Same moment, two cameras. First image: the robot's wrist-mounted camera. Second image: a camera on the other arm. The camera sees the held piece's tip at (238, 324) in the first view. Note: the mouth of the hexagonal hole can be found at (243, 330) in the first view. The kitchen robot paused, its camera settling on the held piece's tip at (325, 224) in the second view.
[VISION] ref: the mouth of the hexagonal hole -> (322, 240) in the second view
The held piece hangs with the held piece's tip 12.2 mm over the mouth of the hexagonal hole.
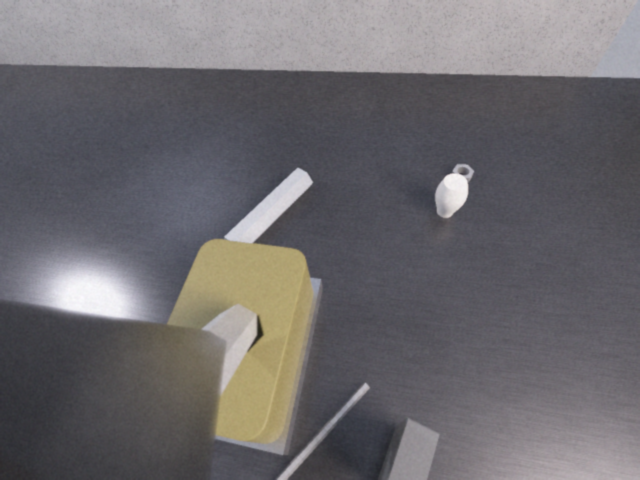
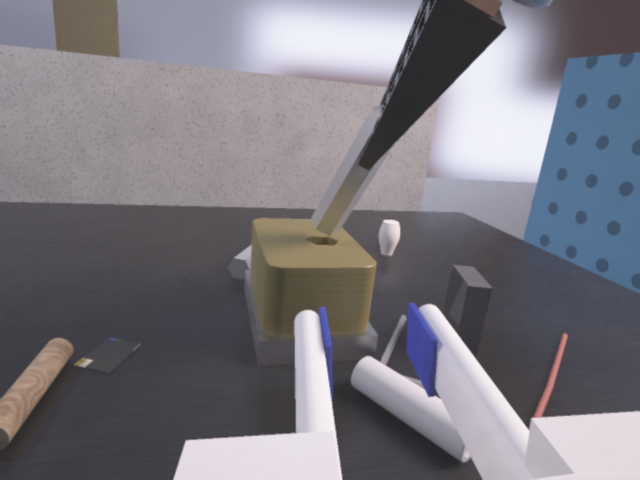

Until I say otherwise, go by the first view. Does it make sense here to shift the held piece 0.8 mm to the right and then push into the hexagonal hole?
No. That move goes the wrong way. Tilt the held piece's top 5 degrees to the left and 33 degrees toward the top of the picture, pivoting on its lower end. Twist it 20 degrees anticlockwise, as seen from its top. Shift the held piece 0.8 mm to the left. Then push it straight in.
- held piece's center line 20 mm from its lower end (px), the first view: (228, 335)
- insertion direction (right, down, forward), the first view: [0.08, 0.53, 0.84]
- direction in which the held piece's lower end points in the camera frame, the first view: [-0.02, -0.01, 1.00]
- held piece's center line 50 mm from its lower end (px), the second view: (356, 172)
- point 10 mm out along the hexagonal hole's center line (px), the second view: (323, 226)
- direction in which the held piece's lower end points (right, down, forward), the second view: [-0.38, 0.63, 0.68]
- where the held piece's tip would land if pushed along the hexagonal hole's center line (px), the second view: (323, 240)
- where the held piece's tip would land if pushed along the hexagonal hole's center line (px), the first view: (244, 331)
